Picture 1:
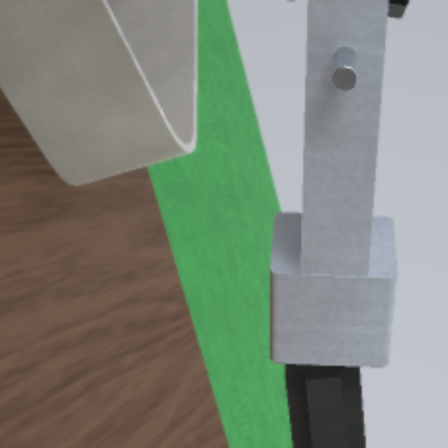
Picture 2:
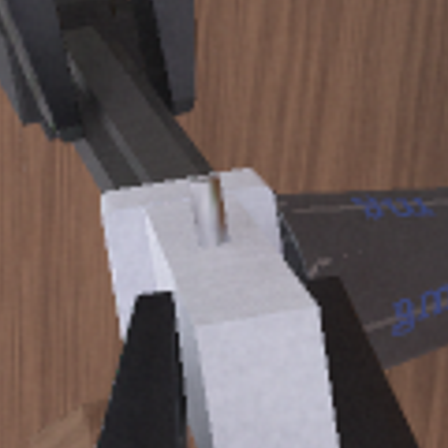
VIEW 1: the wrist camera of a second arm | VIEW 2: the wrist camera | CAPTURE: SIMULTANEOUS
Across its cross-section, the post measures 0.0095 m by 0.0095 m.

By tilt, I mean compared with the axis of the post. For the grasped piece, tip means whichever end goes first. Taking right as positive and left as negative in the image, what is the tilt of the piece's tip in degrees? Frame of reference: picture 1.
-7°
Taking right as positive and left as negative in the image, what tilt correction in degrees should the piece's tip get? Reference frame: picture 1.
7°
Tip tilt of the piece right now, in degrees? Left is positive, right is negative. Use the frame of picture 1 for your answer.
+7°
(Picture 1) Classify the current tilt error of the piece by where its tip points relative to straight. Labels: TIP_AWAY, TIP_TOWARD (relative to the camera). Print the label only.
TIP_AWAY
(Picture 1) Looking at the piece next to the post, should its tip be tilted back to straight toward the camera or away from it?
Its tip should be tilted back toward the camera.
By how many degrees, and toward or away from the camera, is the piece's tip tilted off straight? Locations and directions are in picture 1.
15 degrees, away from the camera.
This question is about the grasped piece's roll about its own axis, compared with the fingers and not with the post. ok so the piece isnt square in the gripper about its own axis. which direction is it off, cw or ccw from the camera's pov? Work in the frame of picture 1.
ccw
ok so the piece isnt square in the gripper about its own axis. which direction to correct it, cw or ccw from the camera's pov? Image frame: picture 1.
cw
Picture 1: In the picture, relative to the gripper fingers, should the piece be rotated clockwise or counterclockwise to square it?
It should be rotated clockwise.
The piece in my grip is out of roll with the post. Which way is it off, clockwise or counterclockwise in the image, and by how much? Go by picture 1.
Clockwise, by 3°.
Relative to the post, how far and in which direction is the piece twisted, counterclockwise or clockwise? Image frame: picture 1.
It's twisted 3° clockwise.
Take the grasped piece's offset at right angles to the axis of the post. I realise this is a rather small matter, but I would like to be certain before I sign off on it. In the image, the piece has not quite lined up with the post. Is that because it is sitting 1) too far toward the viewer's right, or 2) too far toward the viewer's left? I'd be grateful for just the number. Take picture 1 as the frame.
1
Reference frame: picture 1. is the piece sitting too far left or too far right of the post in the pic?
too far right
